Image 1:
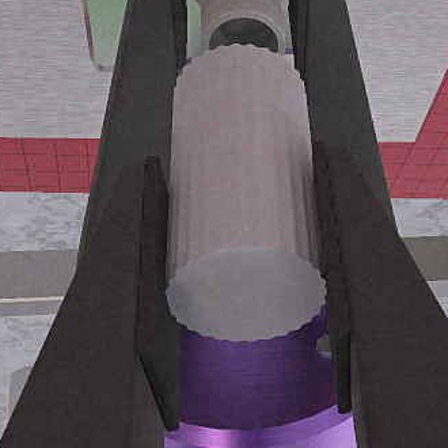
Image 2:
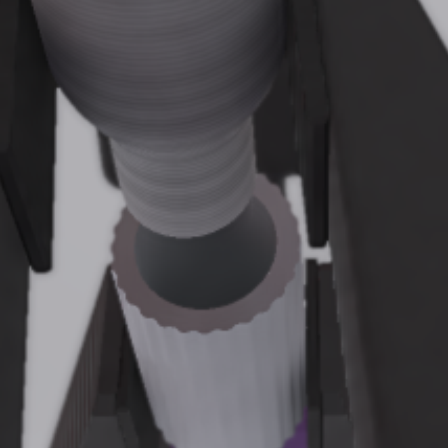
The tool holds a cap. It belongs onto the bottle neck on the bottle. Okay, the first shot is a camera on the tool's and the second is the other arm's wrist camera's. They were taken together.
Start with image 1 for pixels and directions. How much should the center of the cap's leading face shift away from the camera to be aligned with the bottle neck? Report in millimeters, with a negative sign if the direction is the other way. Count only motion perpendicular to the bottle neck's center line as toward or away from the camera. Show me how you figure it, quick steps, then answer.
Leading end at [240, 97], bottle neck at [243, 46]
Gap along the axis ≈ 8.3 mm
Pushed straight on, it lands at [238, 56]
Its miss has a component of 9.1 px farther from the camera
Scale that way ≈ 6.11 px/mm
Offset = 9.1 / 6.11 = 1.5 mm
Answer: -1.5
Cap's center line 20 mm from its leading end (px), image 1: [244, 214]
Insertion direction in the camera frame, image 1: [-0.09, -0.76, 0.64]
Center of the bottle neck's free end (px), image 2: [188, 177]
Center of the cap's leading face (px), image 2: [205, 242]
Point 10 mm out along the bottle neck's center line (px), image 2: [197, 237]
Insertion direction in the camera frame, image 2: [-0.03, -0.65, -0.76]
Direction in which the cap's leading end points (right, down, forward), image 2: [-0.04, -0.65, -0.76]
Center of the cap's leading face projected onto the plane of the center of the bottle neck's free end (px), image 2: [198, 193]
